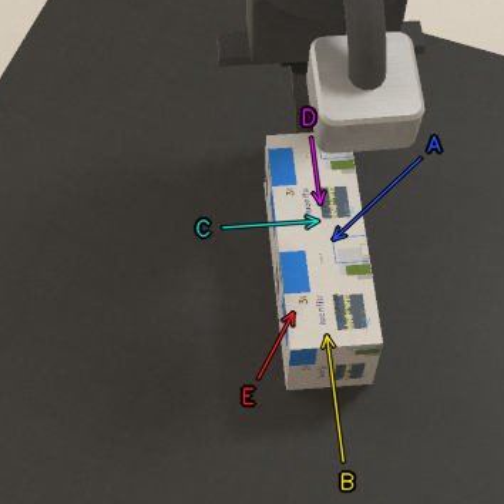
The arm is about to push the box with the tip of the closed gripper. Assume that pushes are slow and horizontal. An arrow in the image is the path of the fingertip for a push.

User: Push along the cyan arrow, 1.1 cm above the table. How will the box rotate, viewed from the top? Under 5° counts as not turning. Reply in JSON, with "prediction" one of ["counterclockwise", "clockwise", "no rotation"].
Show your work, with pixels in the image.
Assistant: The push goes from (222, 227) to (317, 221).
In the image, it goes mostly right.
The center of mass is at (318, 257). Projected to the push's height, it's at (317, 269).
The push's line passes above the center of mass.
Pushing right, above the center of mass, turns it clockwise.
Answer: {"prediction": "clockwise"}
